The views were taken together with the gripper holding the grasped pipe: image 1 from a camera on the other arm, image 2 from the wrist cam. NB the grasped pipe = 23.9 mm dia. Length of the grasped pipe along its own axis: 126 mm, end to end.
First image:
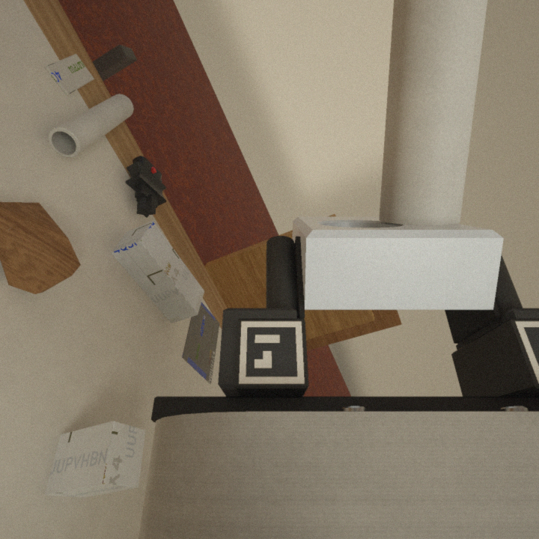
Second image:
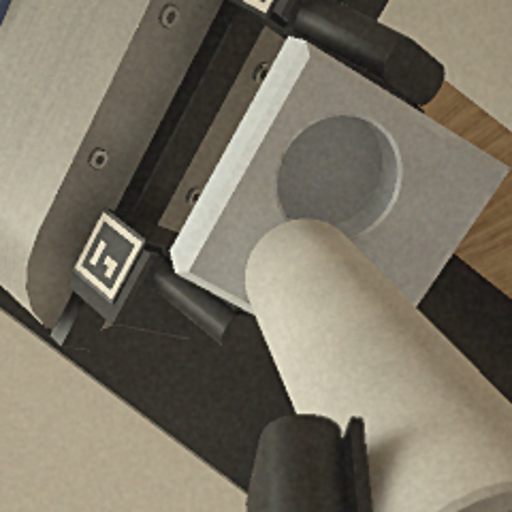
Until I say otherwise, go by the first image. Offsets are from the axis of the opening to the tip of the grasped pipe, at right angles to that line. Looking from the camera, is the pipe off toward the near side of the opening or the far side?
Far side
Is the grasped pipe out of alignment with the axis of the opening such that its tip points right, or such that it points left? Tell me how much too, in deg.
0.0°
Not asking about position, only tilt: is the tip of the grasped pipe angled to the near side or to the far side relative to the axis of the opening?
far side
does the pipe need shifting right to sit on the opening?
no
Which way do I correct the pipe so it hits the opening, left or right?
left
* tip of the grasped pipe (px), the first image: [417, 220]
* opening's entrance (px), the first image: [358, 223]
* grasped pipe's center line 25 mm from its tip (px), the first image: [425, 138]
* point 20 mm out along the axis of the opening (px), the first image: [362, 156]
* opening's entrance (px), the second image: [338, 180]
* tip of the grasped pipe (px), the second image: [301, 276]
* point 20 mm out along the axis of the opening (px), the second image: [361, 199]
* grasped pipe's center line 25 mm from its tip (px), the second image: [322, 308]
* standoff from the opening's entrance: 0.1 cm
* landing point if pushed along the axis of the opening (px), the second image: [300, 275]
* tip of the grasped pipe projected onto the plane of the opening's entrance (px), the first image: [417, 222]
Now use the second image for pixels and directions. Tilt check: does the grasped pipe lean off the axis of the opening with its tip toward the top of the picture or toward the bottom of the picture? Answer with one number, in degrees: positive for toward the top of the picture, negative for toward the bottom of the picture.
-1.3
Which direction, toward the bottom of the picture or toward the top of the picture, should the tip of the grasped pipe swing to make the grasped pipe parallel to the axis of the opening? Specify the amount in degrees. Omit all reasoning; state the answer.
1.3° up
